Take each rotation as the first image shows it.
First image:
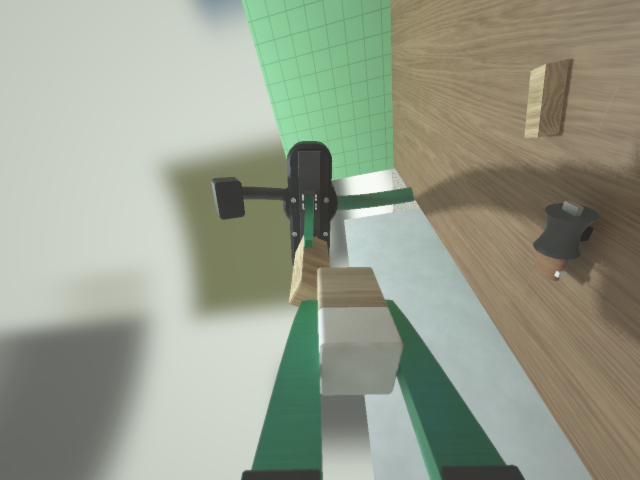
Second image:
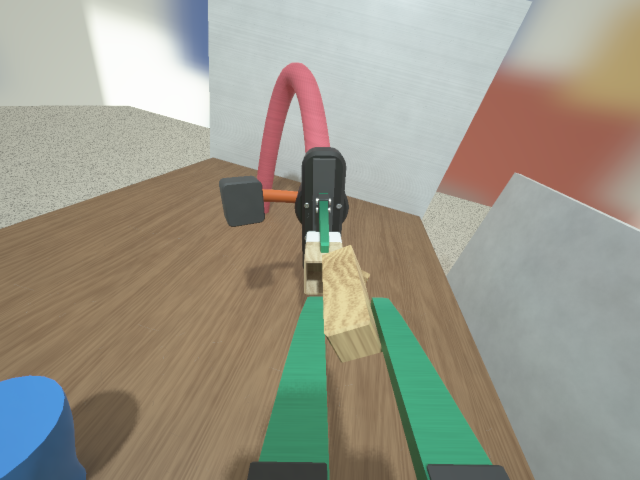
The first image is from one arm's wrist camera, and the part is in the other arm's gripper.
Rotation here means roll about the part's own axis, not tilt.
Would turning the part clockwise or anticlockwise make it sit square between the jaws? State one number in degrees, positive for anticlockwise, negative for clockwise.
24.2
